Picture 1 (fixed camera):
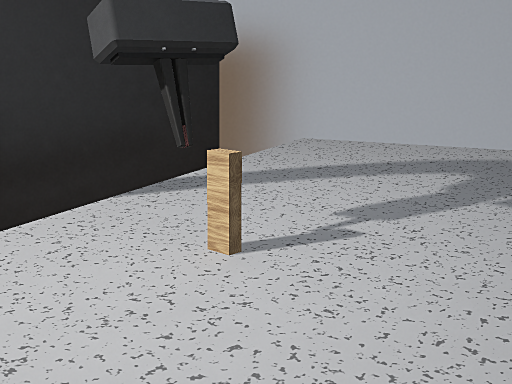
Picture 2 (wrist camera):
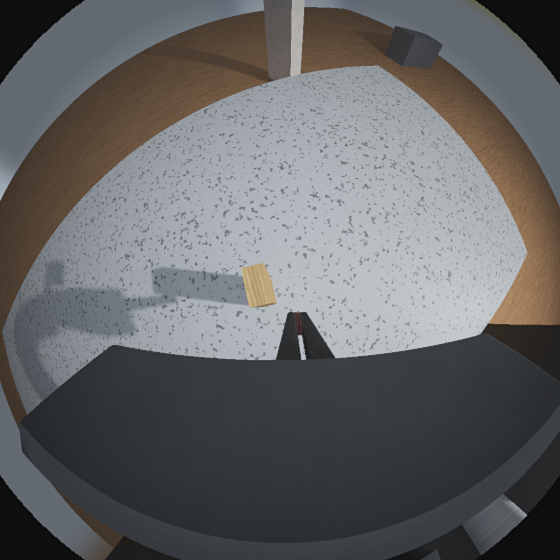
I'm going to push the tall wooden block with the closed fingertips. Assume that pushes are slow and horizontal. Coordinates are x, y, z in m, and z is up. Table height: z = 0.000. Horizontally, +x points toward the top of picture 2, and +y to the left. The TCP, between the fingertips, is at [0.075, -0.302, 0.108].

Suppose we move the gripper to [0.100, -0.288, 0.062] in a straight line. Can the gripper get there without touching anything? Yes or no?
No
